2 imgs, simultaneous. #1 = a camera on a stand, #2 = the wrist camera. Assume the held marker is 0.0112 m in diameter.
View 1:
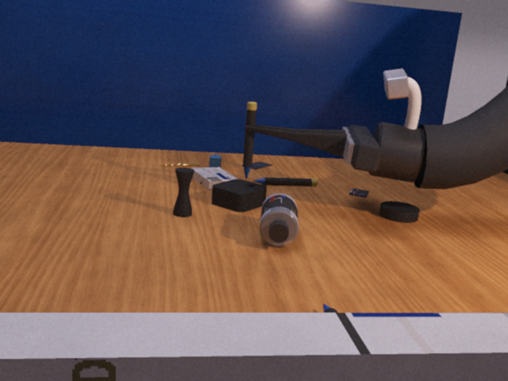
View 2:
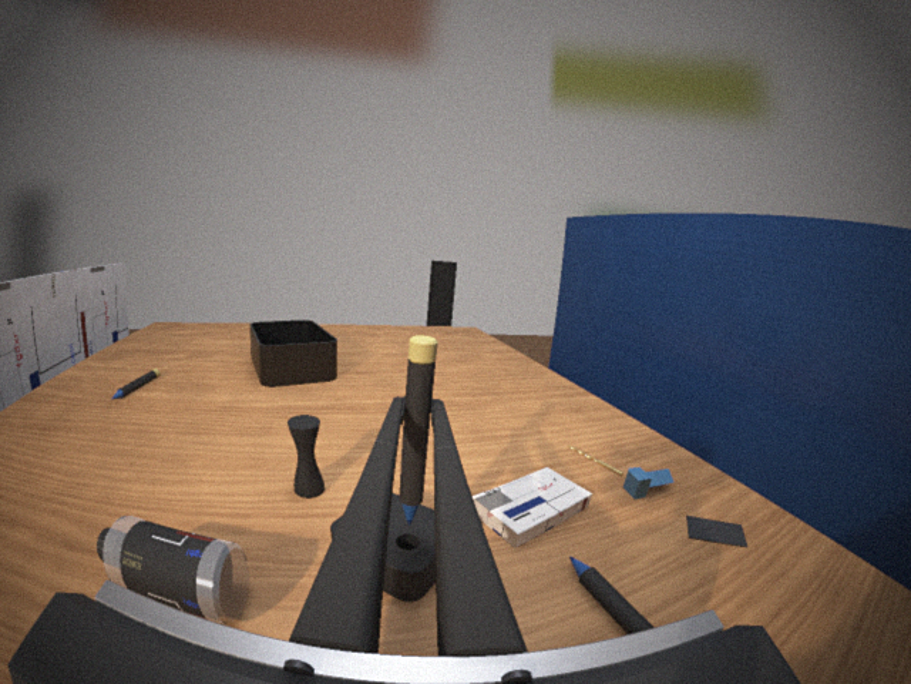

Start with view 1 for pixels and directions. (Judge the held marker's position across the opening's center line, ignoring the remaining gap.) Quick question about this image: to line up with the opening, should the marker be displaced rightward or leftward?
It should be displaced rightward.
